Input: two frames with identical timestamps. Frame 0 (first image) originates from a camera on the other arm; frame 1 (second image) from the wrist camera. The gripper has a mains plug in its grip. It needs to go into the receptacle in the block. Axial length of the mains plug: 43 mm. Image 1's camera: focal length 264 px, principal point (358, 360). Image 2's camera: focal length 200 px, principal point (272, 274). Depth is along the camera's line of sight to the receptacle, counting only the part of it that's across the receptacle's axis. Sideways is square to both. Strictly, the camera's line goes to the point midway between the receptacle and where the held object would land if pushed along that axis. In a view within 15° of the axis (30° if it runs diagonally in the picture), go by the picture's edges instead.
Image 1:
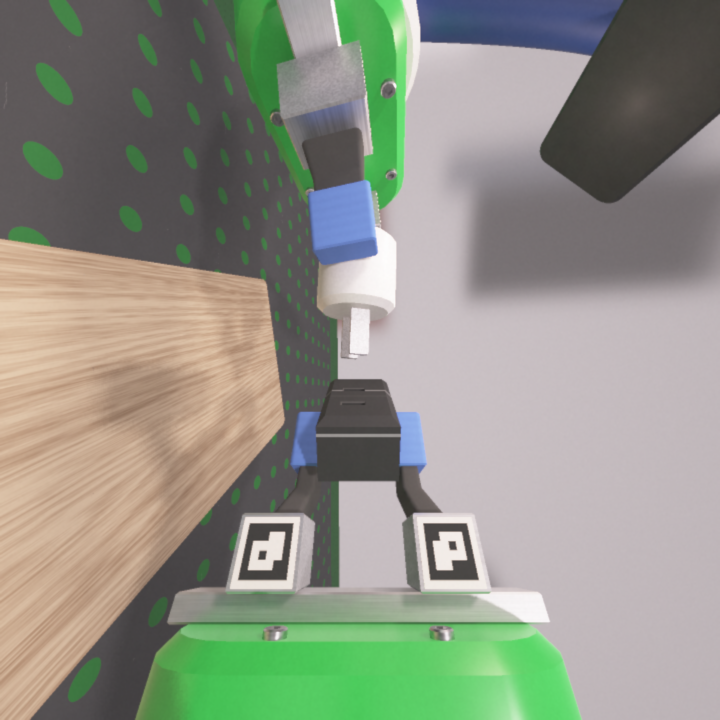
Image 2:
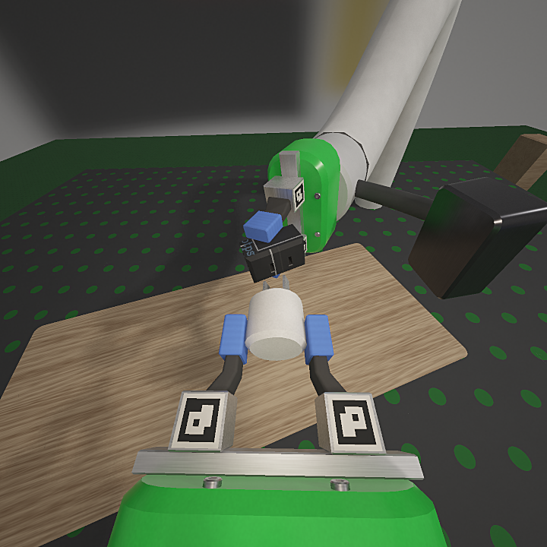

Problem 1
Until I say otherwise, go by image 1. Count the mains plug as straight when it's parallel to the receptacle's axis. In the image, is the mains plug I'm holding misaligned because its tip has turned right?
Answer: No

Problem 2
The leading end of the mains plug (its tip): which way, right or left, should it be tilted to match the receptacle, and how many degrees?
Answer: Right, 3°

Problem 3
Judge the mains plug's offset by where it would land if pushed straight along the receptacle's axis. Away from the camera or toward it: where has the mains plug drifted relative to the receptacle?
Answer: Away from it

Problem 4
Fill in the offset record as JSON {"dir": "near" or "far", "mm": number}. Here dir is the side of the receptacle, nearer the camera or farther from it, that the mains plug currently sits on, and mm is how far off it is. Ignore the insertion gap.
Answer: {"dir": "far", "mm": 8}

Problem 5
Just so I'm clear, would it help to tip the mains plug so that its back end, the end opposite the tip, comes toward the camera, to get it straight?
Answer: Yes
